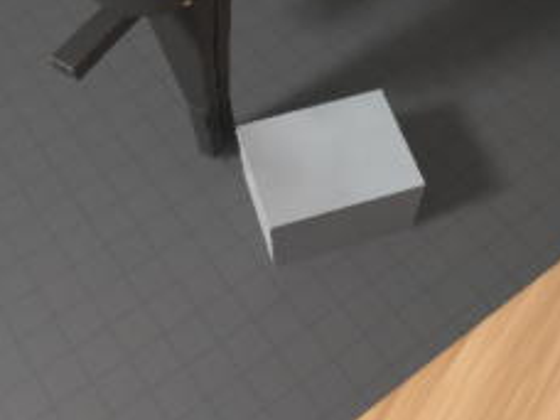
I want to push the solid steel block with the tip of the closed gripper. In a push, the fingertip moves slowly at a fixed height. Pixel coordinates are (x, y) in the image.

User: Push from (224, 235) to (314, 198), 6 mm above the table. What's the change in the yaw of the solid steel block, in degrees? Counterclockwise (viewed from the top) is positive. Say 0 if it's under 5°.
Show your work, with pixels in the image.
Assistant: In the image, it goes mostly right.
The center of mass is at (327, 179). Projected to the push's height, it's at (326, 195).
The push's line passes through the center of mass.
Pushing right, through the center of mass, slides it with almost no turn.
Answer: 0
